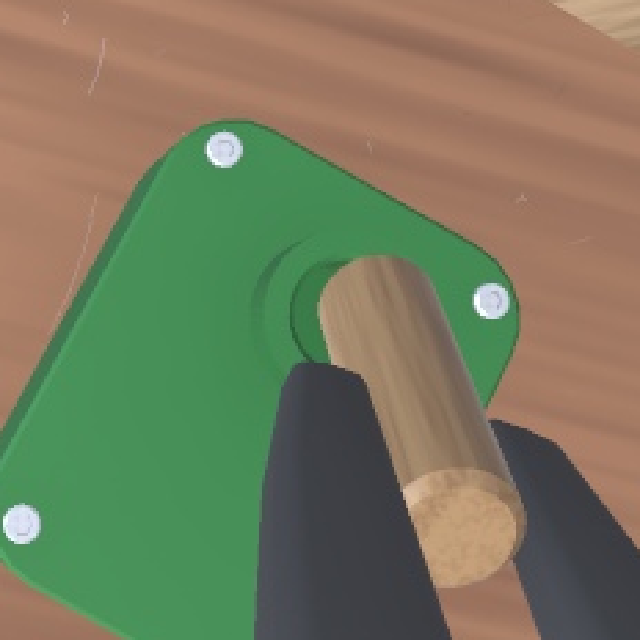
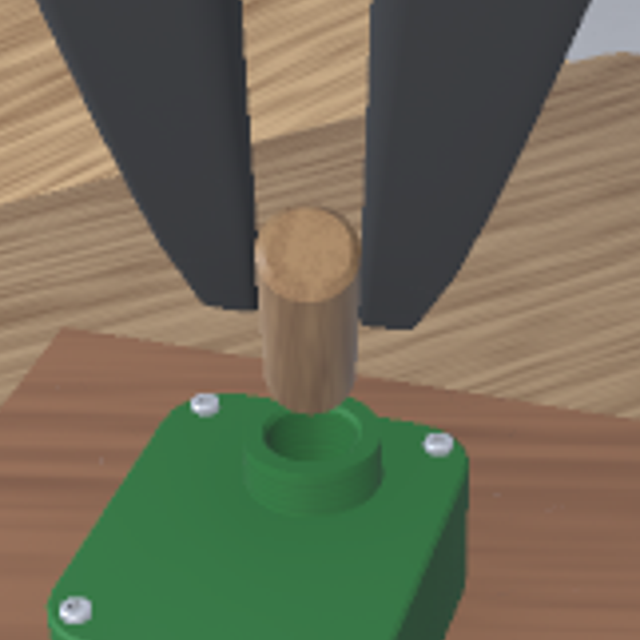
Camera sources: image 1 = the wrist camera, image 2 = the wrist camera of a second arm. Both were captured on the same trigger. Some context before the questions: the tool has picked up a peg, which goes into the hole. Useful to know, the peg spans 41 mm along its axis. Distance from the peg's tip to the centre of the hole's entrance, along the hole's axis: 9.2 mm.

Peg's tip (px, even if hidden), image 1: [375, 301]
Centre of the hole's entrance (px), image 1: [350, 316]
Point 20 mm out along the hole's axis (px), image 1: [403, 303]
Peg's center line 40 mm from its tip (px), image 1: [453, 527]
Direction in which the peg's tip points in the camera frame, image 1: [-0.02, -0.38, 0.92]
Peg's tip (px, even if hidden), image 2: [310, 374]
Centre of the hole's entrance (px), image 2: [311, 431]
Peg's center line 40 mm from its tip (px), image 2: [308, 253]
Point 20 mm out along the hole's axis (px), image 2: [307, 312]
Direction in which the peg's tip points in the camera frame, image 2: [-0.02, 0.25, 0.97]
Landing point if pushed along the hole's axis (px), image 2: [312, 427]
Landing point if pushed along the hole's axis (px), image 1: [352, 307]
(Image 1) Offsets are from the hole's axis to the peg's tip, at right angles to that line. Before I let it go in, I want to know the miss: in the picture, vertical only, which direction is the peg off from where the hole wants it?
Up
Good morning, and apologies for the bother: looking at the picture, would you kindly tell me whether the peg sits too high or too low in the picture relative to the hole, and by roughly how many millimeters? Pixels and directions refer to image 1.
Too high, by 0.9 mm
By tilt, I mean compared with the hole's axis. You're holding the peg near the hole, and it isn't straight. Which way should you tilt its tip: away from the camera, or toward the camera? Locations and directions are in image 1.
toward
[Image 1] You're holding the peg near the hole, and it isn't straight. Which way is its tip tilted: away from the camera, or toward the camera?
away
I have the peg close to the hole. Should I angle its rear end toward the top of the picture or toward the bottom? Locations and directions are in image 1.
Top
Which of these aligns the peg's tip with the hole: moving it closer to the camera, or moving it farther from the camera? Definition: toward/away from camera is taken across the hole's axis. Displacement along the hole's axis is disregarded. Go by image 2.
Closer
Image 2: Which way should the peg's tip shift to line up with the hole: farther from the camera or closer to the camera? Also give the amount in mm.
Closer, 1.0 mm
